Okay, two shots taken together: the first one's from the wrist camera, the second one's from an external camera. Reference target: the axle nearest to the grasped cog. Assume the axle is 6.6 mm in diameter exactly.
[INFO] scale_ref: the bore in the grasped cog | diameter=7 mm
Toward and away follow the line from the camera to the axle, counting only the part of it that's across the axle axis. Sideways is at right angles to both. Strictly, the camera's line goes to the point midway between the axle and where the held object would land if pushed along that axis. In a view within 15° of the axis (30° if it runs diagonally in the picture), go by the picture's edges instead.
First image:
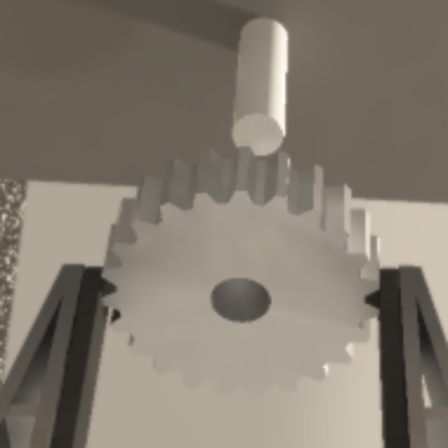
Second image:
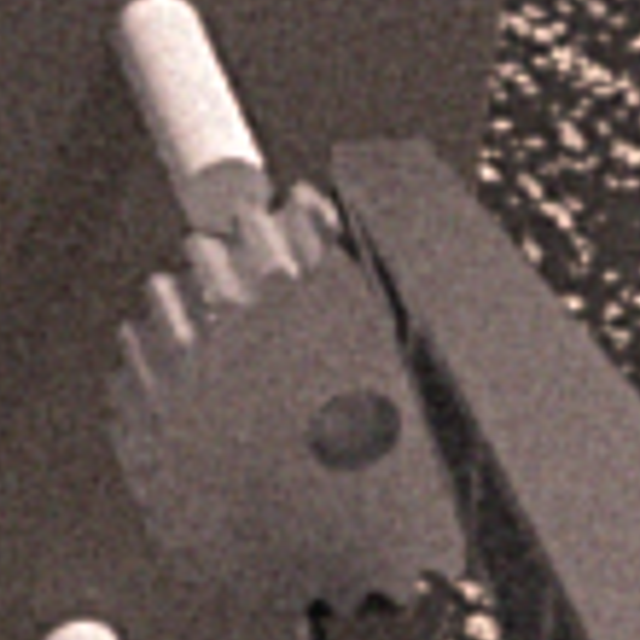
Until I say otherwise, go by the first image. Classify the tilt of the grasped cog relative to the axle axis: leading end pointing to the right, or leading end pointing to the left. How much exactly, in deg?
right, 1°
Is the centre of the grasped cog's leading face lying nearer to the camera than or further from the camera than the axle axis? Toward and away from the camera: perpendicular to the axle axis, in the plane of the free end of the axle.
further
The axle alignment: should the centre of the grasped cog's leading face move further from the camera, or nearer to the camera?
nearer
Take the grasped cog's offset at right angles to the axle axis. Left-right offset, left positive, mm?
0.7 mm
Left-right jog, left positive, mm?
-0.7 mm
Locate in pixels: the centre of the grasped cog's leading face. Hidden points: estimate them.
(244, 254)
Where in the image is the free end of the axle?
(257, 135)
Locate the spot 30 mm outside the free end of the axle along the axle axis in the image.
(248, 285)
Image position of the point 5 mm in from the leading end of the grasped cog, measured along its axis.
(242, 283)
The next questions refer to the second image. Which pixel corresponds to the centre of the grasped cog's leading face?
(323, 367)
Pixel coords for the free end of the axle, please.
(226, 195)
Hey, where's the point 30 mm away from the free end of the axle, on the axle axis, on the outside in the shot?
(324, 421)
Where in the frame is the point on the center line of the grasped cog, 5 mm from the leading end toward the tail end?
(342, 407)
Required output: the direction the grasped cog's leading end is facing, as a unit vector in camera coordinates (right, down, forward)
[-0.23, -0.46, 0.86]
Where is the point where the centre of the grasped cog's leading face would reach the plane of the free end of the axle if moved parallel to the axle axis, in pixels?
(250, 203)
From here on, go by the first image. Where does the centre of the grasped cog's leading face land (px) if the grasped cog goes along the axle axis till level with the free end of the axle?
(251, 147)
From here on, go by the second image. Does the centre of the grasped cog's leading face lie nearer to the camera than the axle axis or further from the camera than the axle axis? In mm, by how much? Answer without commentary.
further, 1.5 mm
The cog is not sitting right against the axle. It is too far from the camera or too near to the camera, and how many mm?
Too far from the camera, by 1.5 mm.
